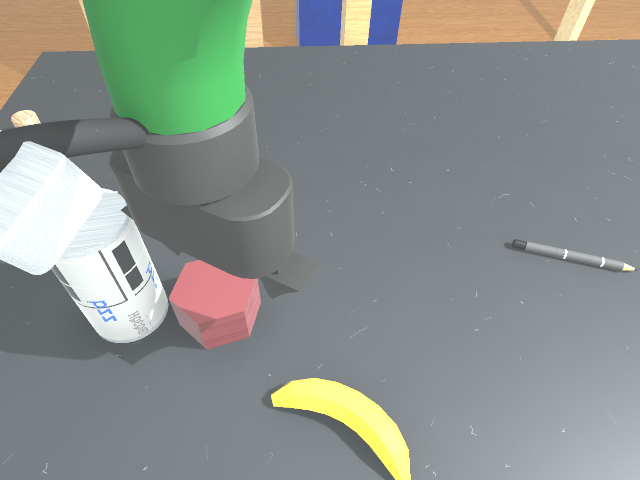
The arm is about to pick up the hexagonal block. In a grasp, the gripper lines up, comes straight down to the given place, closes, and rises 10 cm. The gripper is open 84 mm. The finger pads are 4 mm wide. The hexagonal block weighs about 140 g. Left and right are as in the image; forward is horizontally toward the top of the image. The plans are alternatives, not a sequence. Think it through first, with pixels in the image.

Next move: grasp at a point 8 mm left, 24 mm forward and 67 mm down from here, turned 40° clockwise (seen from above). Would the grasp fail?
Open fingertips: (219, 264) and (243, 337)
Their height above the table: 20 mm
Way in: clear.
The fingers overlap it by 23 mm from their tips.
Width at the pads: 65 mm
Once gripped, the pads press on it head-on.
Weight: about 140 g
Center of mass: (217, 300), 11 mm horizontally from the middle of where it's gripped
The pads can hold that.
Answer: No.

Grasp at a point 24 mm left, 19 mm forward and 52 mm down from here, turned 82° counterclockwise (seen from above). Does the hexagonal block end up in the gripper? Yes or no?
Open fingertips: (170, 326) and (241, 262)
Their height above the table: 35 mm
Way in: clear.
The fingers overlap it by 8 mm from their tips.
Width at the pads: 65 mm
Once gripped, the pads press on it head-on.
Weight: about 140 g
Center of mass: (217, 300), 4 mm horizontally from the middle of where it's gripped
The pads can hold that.
Answer: Yes

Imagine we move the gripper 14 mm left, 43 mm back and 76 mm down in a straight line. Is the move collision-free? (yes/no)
Path of the gripper's tip: (224, 274) to (212, 373)
Height above the table: 87 mm to 11 mm
After 7 mm, a finger hits the can at (123, 222).
Answer: no

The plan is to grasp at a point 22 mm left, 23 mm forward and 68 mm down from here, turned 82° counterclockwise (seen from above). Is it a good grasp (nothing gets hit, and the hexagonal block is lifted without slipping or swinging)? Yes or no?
Open fingertips: (178, 333) and (246, 270)
Their height above the table: 18 mm
Way in: clear.
The fingers overlap it by 25 mm from their tips.
Width at the pads: 66 mm
Once gripped, the pads press on it head-on.
Weight: about 140 g
Center of mass: (217, 300), 5 mm horizontally from the middle of where it's gripped
The pads can hold that.
Answer: Yes

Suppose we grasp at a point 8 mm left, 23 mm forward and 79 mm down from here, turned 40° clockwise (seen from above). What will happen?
Open fingertips: (220, 273) and (244, 345)
Their height above the table: 7 mm
Way in: clear.
The fingers overlap it by 36 mm from their tips.
Width at the pads: 66 mm
Once gripped, the pads press on it head-on.
Weight: about 140 g
Center of mass: (217, 300), 10 mm horizontally from the middle of where it's gripped
The pads can hold that.
Answer: It's held firmly, and lifts cleanly.
